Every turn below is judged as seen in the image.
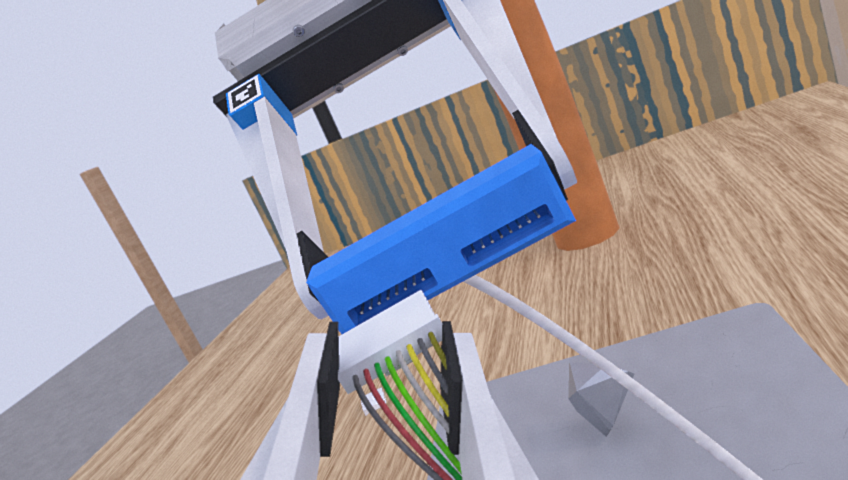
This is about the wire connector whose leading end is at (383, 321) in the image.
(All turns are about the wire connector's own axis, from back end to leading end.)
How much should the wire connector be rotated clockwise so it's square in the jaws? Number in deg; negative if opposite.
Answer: +29
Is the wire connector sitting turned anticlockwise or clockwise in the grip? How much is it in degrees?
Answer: Anticlockwise, 29°
